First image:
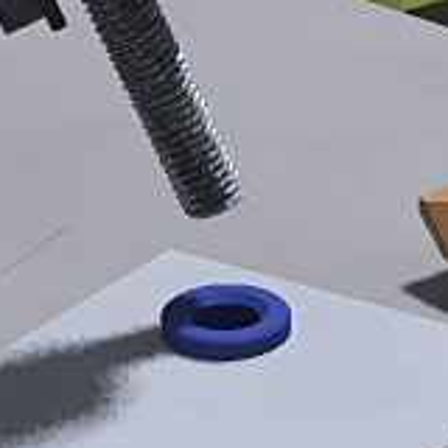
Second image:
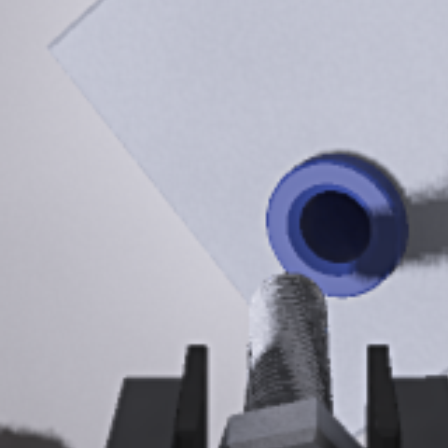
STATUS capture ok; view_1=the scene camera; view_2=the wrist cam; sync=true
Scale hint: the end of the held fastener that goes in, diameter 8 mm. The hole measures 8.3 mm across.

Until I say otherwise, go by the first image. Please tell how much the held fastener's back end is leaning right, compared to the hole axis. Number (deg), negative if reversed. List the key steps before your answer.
Tip at [215, 202]
20 mm back along its center line: [147, 59]
If it were straight, that would be at [210, 42]
The difference has a component of 63.5 px left
At about 8.77 px/mm, that's 63.5 / 8.77 = 7.2 mm
Its back end leans asin(7.2 / 20) = 21° that way, so its tip points right
=> -21

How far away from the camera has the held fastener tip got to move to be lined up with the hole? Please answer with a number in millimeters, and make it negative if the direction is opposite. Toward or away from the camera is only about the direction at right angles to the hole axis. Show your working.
The first image: tip at [215, 202], hole at [225, 310]
The second image: tip at [288, 307], hole at [331, 230]
Let g be the gap along the axis, d the offset away from the first image's camera, and s the offset to the right in the first image
s ≈ -0.9 mm
In the first image it looks 13.0 mm out along the axis: 0.89 g + 0.45 d = 13.0
In the second image it looks 2.9 mm across the axis (down is positive): 0.53 d - 0.85 s = 2.9
Solving: g = 12.6 mm, d = 4.0 mm
=> -4.0

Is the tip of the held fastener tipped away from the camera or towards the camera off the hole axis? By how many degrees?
Away, 4°
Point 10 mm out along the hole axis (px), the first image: [223, 234]
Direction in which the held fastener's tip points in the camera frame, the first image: [0.34, 0.82, 0.47]
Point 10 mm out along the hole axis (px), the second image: [298, 260]
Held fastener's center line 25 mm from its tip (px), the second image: [288, 417]
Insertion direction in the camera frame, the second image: [0.34, -0.22, 0.91]
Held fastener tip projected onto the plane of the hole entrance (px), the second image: [331, 266]
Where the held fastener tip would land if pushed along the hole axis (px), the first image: [218, 295]
